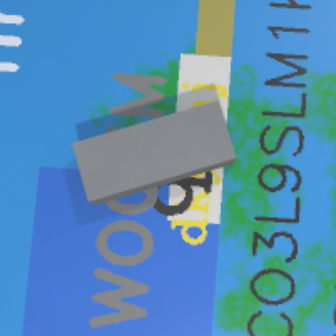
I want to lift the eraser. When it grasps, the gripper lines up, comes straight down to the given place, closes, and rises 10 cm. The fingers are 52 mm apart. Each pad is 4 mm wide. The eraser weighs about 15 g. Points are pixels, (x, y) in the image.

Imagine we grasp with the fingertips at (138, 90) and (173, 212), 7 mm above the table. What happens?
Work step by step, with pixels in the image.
Way in: clear.
The fingers overlap it by 6 mm from their tips.
Width at the pads: 23 mm
Once gripped, the pads press on it head-on.
Weight: about 15 g
Center of mass: (156, 153), 0 mm horizontally from the middle of where it's gripped
The pads can hold that.
Answer: It's held firmly, and lifts cleanly.
